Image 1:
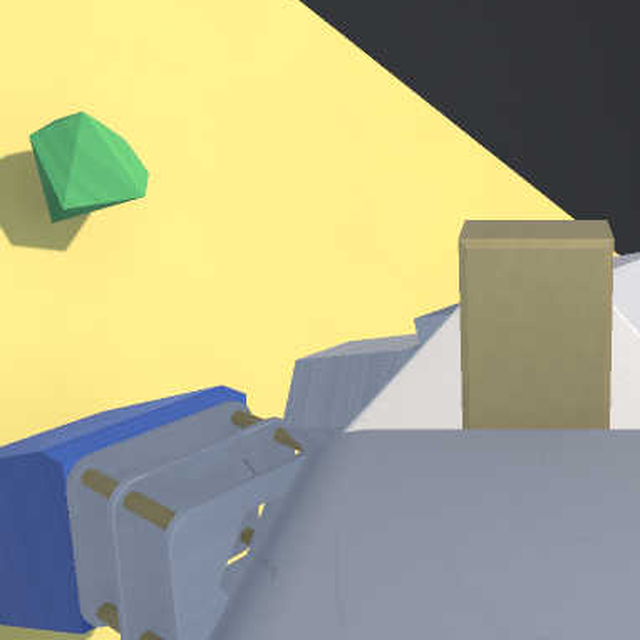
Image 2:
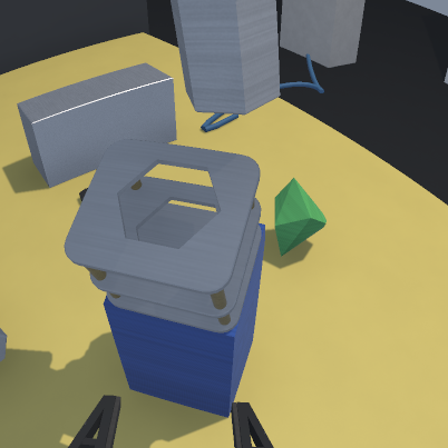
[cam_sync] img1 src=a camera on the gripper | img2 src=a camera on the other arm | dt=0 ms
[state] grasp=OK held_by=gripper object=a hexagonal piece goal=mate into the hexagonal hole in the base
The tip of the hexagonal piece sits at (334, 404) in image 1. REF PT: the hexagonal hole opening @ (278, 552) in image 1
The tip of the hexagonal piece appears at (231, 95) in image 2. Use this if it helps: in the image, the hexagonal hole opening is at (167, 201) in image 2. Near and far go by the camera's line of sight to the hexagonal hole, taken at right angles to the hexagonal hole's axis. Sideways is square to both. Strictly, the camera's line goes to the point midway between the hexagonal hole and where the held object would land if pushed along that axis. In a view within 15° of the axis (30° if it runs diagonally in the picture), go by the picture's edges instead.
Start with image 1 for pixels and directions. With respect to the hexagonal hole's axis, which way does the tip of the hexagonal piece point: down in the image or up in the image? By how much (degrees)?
10° down
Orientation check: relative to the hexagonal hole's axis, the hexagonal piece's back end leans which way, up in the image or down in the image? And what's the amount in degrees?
10° up
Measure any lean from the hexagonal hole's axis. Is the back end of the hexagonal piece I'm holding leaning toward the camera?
Yes.
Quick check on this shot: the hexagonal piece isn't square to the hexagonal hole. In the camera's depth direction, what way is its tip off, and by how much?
Away from the camera, 15°
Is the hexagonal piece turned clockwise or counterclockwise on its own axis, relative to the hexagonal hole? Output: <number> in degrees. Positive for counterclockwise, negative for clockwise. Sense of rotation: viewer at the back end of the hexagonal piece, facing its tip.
1
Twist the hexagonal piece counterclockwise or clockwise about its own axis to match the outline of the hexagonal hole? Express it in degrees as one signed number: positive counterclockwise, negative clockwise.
-1
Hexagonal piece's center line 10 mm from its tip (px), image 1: (356, 403)
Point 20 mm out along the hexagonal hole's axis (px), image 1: (327, 577)
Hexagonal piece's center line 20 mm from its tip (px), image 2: (226, 44)
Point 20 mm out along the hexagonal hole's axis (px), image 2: (154, 167)
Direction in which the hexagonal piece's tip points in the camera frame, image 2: [0.12, 0.59, 0.79]
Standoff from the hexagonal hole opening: 11.3 mm
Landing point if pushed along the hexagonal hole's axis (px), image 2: (234, 115)
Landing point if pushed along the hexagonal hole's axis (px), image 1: (306, 394)
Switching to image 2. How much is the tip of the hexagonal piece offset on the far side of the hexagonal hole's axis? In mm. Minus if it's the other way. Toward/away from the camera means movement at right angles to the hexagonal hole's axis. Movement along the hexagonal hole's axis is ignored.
32.8
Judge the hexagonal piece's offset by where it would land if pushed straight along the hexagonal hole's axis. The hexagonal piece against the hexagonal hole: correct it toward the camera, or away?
toward the camera
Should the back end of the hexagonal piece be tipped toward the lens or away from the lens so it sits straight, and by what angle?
Toward the lens, 18°
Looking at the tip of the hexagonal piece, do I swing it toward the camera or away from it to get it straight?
Away
